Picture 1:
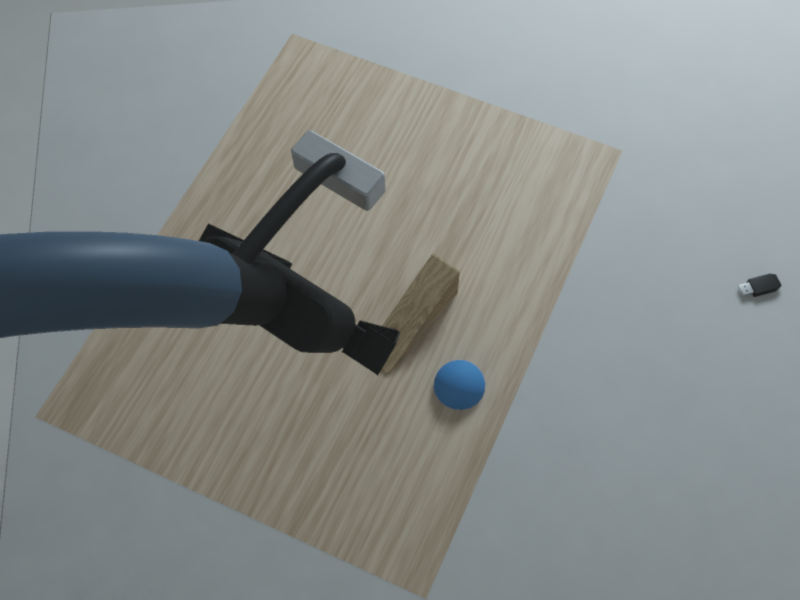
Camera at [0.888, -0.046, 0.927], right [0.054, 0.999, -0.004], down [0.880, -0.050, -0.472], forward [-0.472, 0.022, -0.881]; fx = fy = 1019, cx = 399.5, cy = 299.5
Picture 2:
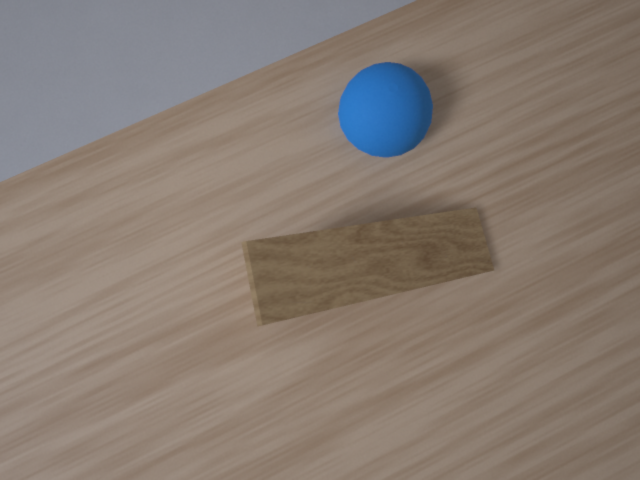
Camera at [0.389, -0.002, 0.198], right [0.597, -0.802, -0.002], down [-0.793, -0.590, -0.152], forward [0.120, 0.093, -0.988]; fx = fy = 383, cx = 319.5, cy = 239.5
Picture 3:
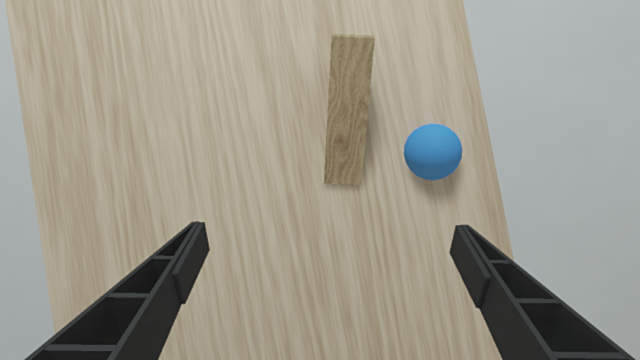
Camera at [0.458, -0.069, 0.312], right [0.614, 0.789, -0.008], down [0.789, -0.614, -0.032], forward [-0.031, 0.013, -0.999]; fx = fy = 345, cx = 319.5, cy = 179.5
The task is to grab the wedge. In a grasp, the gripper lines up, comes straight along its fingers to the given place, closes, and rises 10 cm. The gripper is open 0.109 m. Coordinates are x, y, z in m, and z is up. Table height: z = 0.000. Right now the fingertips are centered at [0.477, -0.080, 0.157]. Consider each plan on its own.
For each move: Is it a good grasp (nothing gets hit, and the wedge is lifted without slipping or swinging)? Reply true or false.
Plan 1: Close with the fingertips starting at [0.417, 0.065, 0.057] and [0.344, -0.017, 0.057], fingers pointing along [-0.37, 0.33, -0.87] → false
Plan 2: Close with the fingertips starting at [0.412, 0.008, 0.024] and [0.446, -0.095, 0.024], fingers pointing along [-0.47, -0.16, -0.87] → false
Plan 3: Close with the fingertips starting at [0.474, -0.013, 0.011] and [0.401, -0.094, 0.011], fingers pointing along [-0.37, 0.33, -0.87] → false
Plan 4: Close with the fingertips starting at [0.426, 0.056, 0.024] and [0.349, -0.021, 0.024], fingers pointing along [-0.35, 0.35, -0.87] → true
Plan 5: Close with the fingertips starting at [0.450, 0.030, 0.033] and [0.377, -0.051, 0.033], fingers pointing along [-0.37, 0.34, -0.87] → false
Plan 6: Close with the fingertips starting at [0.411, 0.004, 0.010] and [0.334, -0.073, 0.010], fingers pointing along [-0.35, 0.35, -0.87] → false
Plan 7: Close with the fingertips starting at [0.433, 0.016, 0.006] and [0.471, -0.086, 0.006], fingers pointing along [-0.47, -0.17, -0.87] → false
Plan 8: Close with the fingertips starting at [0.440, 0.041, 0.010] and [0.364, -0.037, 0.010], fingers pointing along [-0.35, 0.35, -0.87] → true
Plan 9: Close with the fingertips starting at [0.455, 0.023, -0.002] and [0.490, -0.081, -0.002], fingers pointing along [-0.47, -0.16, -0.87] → false
